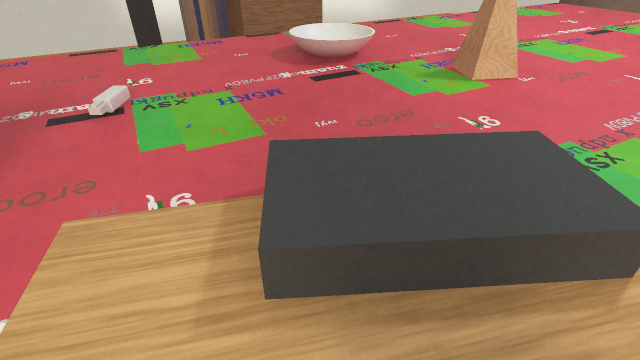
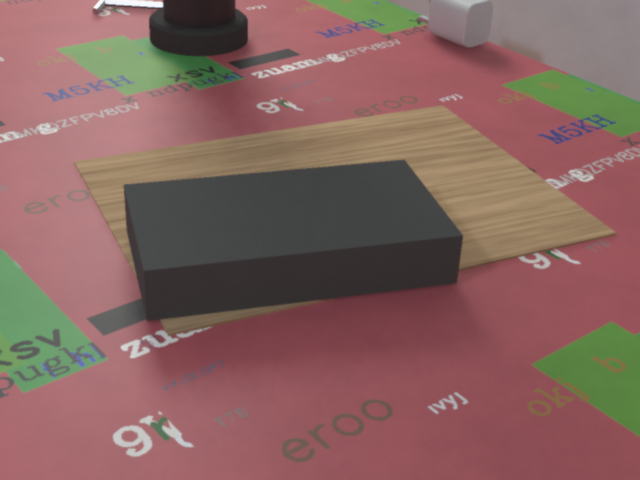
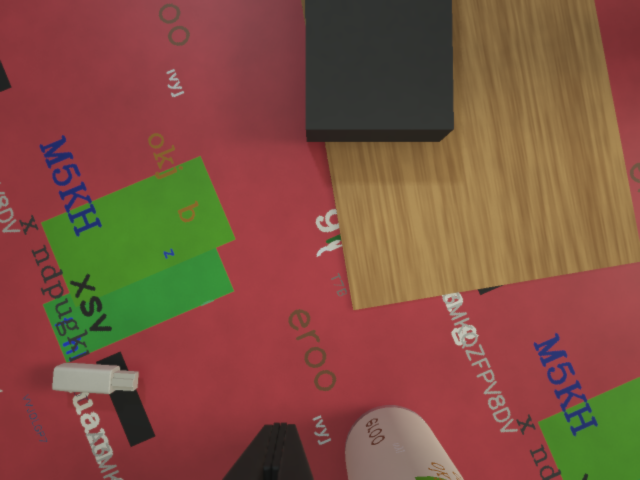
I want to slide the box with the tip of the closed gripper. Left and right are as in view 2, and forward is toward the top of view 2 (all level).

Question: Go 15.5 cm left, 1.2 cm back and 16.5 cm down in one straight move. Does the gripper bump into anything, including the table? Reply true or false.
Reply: true
